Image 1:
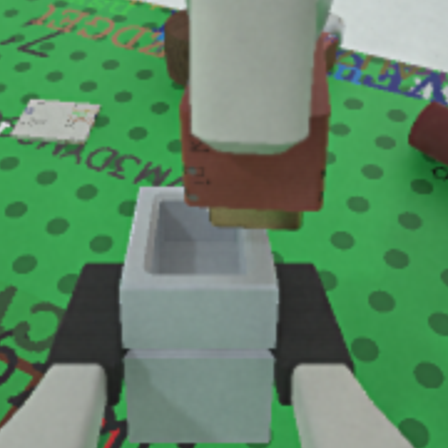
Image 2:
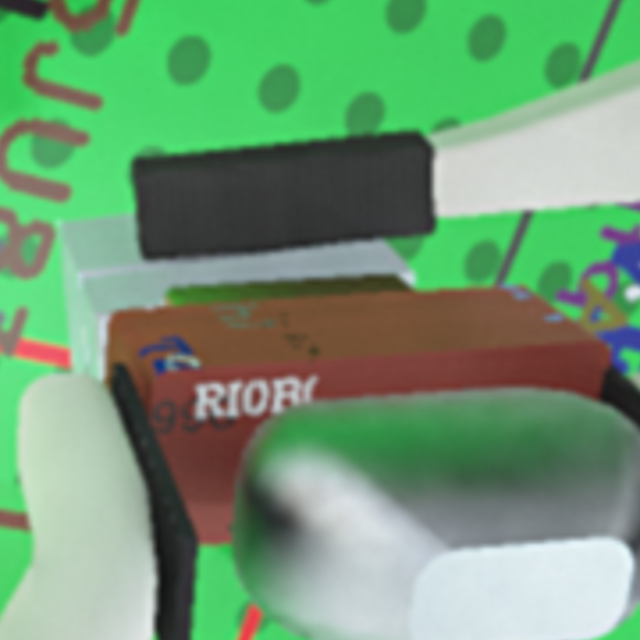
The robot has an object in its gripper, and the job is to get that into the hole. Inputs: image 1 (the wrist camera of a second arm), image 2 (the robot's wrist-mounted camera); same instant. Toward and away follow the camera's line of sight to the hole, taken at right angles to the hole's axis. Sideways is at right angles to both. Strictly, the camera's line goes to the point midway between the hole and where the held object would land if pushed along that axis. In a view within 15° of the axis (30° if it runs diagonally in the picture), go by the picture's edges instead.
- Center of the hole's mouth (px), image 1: [199, 228]
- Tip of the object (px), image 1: [258, 185]
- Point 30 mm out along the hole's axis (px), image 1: [199, 34]
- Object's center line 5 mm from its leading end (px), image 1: [259, 156]
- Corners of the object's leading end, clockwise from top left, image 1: [225, 148], [298, 150], [300, 230], [211, 226]
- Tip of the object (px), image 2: [274, 338]
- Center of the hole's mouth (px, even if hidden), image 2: [259, 391]
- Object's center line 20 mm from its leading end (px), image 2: [368, 436]
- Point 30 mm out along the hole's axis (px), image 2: [348, 544]
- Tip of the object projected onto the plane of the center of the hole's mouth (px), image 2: [254, 309]
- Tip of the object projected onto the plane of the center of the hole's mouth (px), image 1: [257, 228]
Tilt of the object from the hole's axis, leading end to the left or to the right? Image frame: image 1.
Right
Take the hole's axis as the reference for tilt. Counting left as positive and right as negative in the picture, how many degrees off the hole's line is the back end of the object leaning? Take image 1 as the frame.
2°
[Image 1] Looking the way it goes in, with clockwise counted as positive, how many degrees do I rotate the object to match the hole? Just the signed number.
-7
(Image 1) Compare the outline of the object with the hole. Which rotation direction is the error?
Clockwise
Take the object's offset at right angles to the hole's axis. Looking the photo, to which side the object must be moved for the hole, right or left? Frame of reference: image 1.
Left
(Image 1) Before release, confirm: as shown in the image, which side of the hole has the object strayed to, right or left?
Right
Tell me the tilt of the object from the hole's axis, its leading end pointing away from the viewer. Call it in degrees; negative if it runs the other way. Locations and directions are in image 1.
8
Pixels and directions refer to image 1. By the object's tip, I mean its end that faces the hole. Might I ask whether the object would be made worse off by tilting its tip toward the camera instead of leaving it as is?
No
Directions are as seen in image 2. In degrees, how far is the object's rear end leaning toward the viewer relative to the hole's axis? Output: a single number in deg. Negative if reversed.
-5
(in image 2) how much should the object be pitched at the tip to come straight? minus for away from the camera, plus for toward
-5°
